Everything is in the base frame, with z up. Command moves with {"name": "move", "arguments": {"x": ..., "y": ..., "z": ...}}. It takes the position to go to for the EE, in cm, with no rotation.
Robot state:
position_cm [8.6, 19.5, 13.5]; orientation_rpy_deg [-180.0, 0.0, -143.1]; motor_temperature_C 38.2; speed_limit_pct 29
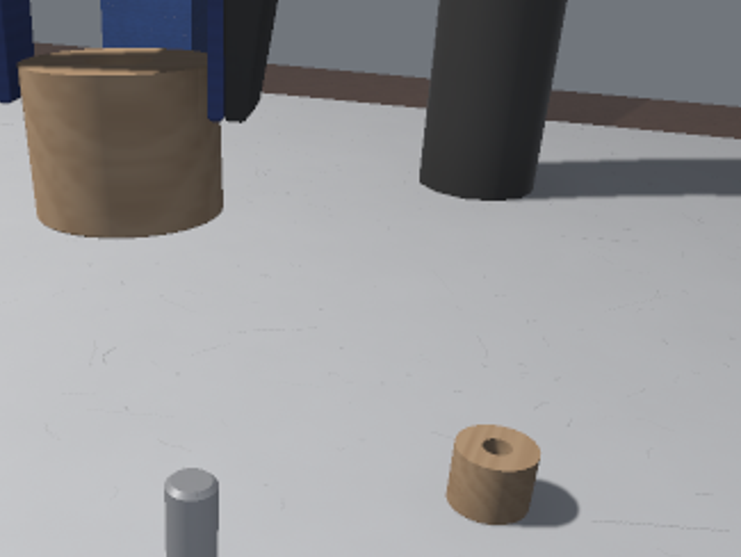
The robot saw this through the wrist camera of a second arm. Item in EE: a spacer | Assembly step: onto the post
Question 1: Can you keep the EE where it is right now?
{"name": "move", "arguments": {"x": 8.6, "y": 19.5, "z": 13.5}}
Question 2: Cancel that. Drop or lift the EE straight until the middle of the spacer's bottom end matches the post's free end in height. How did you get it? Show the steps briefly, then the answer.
Now at [8.6, 19.5, 13.5]
Move by [0.0, 0.0, -4.2]
x: 8.6 + 0.0 = 8.6
y: 19.5 + 0.0 = 19.5
z: 13.5 - 4.2 = 9.3
So: {"name": "move", "arguments": {"x": 8.6, "y": 19.5, "z": 9.3}}
